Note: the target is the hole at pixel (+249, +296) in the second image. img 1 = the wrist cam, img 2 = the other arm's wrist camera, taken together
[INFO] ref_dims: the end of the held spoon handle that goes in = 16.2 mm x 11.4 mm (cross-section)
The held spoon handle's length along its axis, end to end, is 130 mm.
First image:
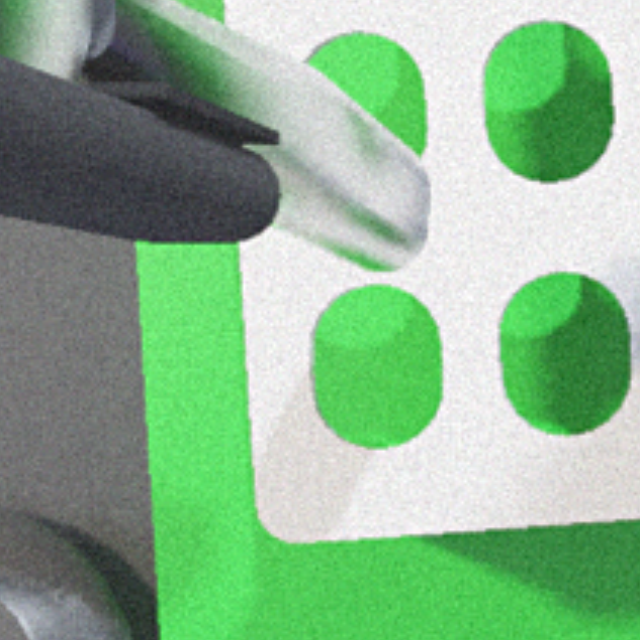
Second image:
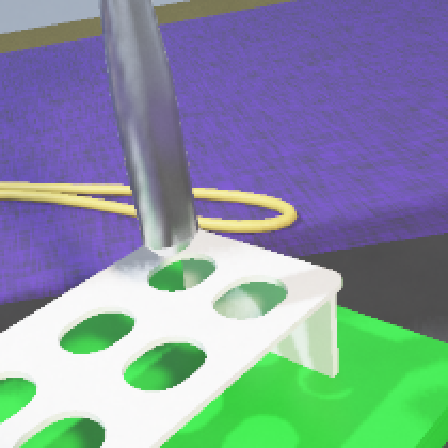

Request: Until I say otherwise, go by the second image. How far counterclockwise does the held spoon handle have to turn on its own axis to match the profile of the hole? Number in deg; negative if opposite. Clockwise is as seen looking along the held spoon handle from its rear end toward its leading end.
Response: 6
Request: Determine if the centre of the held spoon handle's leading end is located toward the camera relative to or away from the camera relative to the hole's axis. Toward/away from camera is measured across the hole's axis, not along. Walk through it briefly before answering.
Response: The second image: leading end at (173, 247), hole at (249, 296)
The first image: leading end at (390, 213), hole at (376, 366)
Let g be the gap along the axis, d the offset away from the second image's camera, and s the offset to the right in the second image
s ≈ -18.9 mm
In the second image it looks 14.3 mm out along the axis: 0.84 g + 0.55 d + 0.03 s = 14.3
In the first image it looks 0.6 mm out along the axis: 0.27 g - 0.78 d + 0.56 s = 0.6
Solving: g = 22.1 mm, d = -6.7 mm
Answer: Toward
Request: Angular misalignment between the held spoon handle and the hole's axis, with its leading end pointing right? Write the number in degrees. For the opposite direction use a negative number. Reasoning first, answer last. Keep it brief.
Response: Leading end at (173, 247)
50 mm back along its center line: (137, 61)
If it were straight, that would be at (146, 60)
The difference has a component of 9.3 px left
At about 4.29 px/mm, that's 9.3 / 4.29 = 2.2 mm
Its rear end leans asin(2.2 / 50) = 3° that way, so its leading end points right
Answer: 3
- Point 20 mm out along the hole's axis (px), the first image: (331, 361)
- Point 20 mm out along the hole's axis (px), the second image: (243, 234)
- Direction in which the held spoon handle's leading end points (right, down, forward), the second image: [0.18, 0.88, 0.43]
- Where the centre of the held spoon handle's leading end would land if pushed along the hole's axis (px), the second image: (183, 317)
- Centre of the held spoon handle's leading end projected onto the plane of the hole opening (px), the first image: (434, 233)
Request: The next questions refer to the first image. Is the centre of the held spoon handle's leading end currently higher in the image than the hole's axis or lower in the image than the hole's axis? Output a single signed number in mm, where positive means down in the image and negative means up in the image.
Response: -19.9
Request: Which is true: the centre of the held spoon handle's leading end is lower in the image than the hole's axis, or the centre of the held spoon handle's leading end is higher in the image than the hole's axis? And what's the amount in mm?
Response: Higher, 19.9 mm
